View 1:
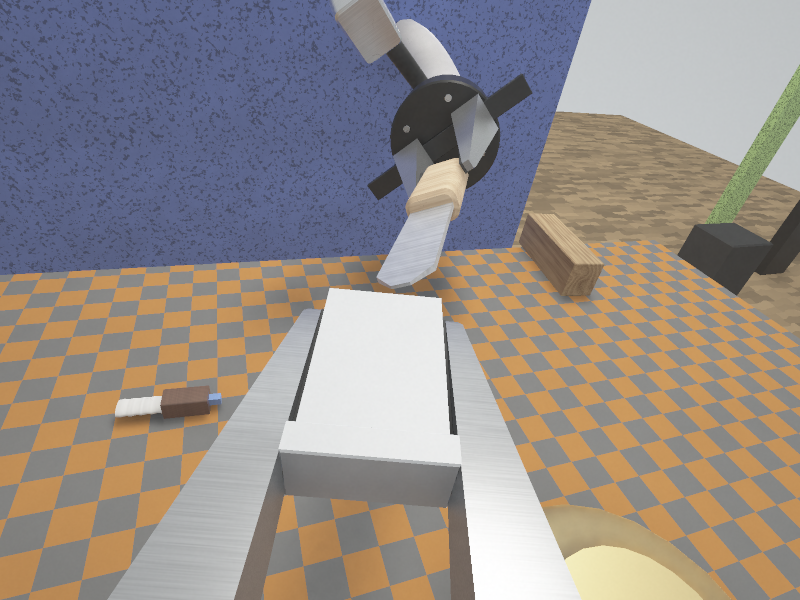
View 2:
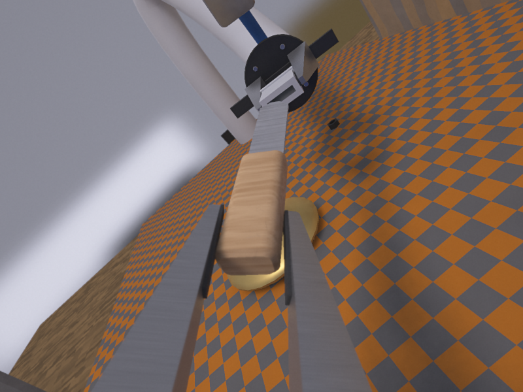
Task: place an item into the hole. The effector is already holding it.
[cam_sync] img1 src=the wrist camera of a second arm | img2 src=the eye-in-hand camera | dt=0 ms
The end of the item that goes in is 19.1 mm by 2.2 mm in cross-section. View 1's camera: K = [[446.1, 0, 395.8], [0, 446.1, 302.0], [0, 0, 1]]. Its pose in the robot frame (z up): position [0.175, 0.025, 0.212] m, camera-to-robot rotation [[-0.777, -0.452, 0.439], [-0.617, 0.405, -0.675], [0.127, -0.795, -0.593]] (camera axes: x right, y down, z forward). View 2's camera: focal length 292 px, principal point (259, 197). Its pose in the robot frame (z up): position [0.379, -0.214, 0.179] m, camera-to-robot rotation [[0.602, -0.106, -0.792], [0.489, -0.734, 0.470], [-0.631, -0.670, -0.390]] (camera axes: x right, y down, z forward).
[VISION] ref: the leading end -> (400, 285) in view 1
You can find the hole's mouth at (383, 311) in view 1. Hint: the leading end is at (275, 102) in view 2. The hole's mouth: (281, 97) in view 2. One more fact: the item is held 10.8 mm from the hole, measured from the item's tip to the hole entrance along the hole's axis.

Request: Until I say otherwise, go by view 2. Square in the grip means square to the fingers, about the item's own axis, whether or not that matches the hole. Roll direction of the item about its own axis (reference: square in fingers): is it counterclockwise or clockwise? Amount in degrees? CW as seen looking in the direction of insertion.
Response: counterclockwise, 17°
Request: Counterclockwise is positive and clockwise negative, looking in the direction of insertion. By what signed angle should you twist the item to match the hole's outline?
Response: +25°
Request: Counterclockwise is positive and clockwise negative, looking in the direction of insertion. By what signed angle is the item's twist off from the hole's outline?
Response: -25°
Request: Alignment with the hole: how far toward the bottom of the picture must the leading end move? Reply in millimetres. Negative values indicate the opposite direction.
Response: -1
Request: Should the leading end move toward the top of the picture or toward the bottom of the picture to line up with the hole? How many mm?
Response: up, 1 mm
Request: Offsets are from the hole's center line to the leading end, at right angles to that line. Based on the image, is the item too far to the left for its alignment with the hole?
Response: Yes
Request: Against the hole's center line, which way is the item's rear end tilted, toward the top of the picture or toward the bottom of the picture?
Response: down
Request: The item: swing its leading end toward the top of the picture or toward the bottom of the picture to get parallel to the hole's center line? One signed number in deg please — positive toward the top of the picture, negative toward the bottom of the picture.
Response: -13
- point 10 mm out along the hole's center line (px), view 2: (281, 100)
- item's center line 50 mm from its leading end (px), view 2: (268, 140)
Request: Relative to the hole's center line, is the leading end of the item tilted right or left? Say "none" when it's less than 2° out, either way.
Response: right
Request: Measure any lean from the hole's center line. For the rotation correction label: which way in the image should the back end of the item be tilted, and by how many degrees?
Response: Right, 3°
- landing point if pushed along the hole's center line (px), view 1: (399, 309)
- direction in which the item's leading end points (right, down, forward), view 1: [-0.20, 0.49, -0.85]
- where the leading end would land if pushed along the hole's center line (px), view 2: (275, 99)
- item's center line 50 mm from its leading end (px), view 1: (425, 226)
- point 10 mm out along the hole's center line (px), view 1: (386, 289)
